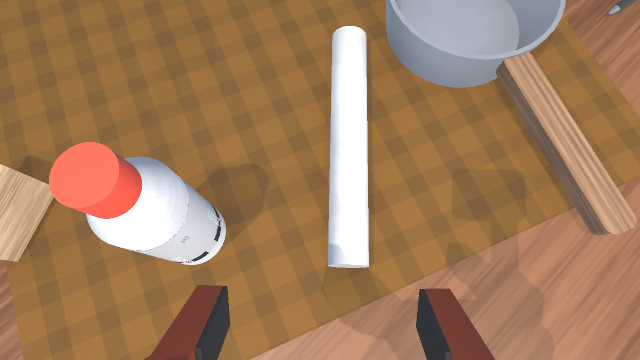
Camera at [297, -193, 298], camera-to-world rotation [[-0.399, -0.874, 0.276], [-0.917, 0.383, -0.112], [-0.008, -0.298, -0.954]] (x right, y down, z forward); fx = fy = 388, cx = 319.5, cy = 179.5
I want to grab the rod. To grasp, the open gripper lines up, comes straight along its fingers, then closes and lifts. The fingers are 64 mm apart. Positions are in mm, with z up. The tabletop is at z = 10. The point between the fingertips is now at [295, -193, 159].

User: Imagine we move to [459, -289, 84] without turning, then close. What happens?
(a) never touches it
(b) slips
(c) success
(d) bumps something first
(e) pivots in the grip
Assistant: a

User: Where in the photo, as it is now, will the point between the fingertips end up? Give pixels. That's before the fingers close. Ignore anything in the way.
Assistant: [357, 8]

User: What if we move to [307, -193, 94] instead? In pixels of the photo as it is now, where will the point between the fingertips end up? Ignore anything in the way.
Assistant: [314, 283]

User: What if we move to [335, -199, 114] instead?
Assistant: [301, 220]

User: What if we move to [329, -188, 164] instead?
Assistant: [272, 220]

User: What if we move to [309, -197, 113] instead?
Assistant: [320, 271]

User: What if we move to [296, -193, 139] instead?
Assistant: [321, 302]

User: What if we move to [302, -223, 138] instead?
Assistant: [386, 258]

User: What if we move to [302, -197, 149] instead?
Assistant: [326, 284]
